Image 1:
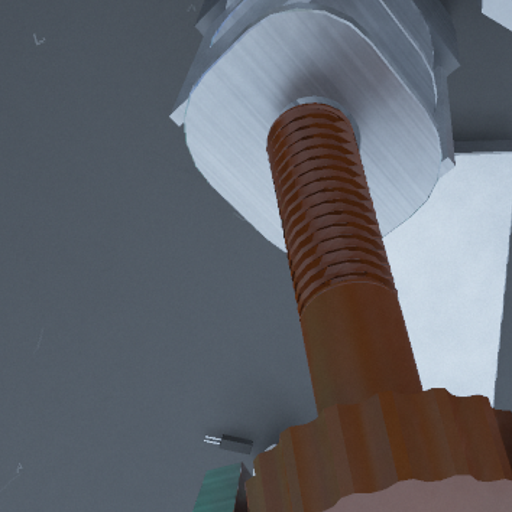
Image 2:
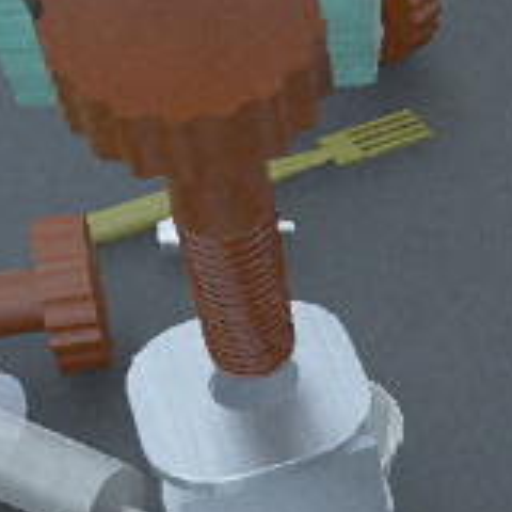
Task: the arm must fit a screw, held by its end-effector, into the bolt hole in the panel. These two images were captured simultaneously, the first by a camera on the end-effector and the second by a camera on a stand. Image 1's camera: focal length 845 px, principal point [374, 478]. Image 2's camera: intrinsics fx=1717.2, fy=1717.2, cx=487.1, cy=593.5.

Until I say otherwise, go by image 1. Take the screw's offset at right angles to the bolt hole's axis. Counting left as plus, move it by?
-1.5 mm

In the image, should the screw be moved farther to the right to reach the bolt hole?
Yes

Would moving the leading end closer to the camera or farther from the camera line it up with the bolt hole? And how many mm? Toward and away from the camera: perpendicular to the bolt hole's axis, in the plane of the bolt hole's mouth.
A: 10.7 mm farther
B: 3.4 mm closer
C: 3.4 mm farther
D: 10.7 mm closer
C

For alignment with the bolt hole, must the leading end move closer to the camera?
No

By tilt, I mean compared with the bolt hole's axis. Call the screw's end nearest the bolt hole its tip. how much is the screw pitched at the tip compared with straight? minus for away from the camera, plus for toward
+12°

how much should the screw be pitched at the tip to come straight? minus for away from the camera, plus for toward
-12°

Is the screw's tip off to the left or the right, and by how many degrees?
The left, 14°

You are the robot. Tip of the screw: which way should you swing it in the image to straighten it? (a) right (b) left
a
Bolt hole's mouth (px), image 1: [316, 141]
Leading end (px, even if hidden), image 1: [310, 139]
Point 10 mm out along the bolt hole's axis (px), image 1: [313, 161]
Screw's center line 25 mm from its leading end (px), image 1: [328, 220]
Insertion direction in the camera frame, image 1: [0.02, -0.73, 0.69]
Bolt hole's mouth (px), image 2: [253, 379]
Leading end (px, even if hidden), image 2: [251, 343]
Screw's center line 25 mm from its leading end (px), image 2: [237, 276]
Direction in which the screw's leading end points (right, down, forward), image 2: [-0.01, 0.41, 0.91]
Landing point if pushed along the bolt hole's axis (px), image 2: [257, 368]
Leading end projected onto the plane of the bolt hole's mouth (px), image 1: [312, 125]

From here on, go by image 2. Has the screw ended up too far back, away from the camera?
Yes

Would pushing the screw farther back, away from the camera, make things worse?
Yes
